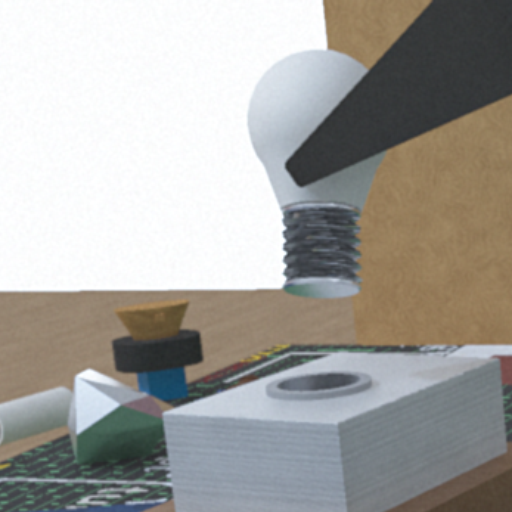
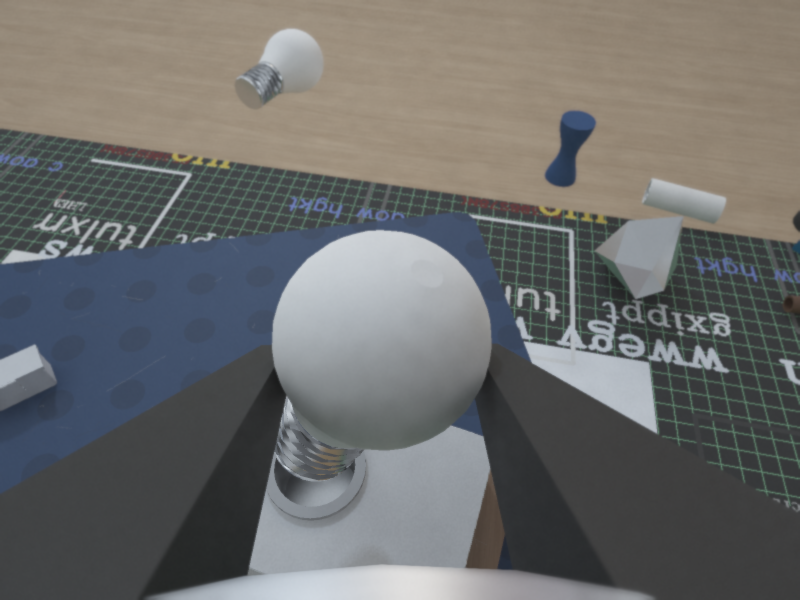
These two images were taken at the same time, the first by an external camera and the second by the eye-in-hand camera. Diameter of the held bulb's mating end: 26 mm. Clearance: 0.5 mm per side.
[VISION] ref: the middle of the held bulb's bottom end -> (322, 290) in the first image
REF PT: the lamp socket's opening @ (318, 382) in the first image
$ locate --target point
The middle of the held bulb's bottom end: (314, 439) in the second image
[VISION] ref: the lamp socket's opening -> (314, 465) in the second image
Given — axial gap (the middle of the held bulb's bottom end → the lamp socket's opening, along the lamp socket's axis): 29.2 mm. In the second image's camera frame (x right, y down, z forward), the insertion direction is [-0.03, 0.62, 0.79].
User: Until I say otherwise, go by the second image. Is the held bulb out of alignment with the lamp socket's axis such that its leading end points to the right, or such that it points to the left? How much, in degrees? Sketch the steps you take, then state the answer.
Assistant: Leading end at (314, 439)
50 mm back along its center line: (374, 350)
If it were straight, that would be at (291, 343)
The difference has a component of 78.8 px to the right
At about 4.61 px/mm, that's 78.8 / 4.61 = 17.1 mm
Its tail end leans asin(17.1 / 50) = 20° that way, so its leading end points to the left
Final answer: 20 deg left
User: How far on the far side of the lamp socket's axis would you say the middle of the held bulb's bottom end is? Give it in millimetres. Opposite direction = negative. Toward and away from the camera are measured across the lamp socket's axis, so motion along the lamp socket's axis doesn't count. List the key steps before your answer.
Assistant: The second image: leading end at (314, 439), lamp socket at (314, 465)
The first image: leading end at (322, 290), lamp socket at (318, 382)
Let g be the gap along the axis, d the offset away from the second image's camera, and s the offset to the right in the second image
s ≈ 1.7 mm
In the second image it looks 7.1 mm out along the axis: 0.38 g + 0.93 d - 0.01 s = 7.1
In the first image it looks 29.0 mm out along the axis: 0.98 g - 0.01 d + 0.19 s = 29.0
Solving: g = 29.2 mm, d = -4.3 mm
Final answer: -4.3
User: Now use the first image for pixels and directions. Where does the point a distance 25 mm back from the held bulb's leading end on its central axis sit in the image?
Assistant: (320, 213)
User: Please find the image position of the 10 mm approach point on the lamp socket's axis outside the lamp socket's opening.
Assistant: (315, 351)
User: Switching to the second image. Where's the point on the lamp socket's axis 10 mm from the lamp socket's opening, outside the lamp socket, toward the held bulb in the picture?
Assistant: (311, 453)
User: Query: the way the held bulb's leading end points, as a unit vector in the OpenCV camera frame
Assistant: [-0.38, 0.58, 0.72]
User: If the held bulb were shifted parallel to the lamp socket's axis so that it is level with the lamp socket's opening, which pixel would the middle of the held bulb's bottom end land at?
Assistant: (322, 475)
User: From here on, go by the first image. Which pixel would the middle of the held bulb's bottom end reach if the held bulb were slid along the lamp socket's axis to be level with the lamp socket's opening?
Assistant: (331, 379)
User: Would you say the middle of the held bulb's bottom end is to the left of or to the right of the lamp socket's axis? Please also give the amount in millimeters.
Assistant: 4.1 mm right
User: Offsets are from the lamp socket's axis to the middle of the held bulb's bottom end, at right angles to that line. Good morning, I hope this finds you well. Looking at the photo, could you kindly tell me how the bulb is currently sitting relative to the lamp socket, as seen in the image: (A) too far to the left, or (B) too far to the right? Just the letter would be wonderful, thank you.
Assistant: B
